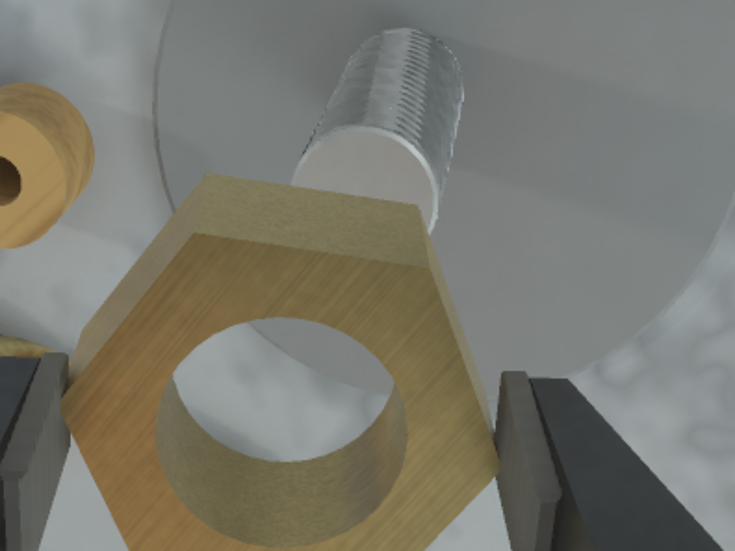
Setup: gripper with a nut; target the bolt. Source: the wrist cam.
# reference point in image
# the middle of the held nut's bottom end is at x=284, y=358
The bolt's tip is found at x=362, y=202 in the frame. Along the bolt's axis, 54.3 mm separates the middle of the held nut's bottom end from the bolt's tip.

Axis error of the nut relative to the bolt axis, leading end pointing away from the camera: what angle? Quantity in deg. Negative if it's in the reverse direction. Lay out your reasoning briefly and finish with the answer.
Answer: Leading end at x=284, y=358
10 mm back along its center line: x=282, y=414
If it were straight, that would be at x=262, y=414
The difference has a component of 5.8 px toward the camera
At about 13.43 px/mm, that's 5.8 / 13.43 = 0.4 mm
Its tail end leans asin(0.4 / 10) = 2° that way, so its leading end points away from the camera
So: 2
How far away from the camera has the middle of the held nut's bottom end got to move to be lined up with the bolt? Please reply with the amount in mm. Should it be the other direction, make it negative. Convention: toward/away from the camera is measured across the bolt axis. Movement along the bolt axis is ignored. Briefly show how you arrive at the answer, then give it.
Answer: Leading end at x=284, y=358, bolt at x=362, y=202
Gap along the axis ≈ 54.3 mm
Pushed straight on, it lands at x=363, y=158
Its miss has a component of 41.0 px toward the camera
Scale that way ≈ 9.65 px/mm
Offset = 41.0 / 9.65 = 4.2 mm
So: 4.2
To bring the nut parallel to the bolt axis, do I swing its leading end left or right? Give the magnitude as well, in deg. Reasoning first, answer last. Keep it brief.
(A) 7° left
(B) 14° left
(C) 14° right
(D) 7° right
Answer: Leading end at x=284, y=358
10 mm back along its center line: x=282, y=414
If it were straight, that would be at x=262, y=414
The difference has a component of 18.3 px right
At about 14.82 px/mm, that's 18.3 / 14.82 = 1.2 mm
Its tail end leans asin(1.2 / 10) = 7° that way, so its leading end points left
So: D
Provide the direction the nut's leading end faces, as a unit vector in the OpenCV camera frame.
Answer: [0.02, -0.48, 0.88]
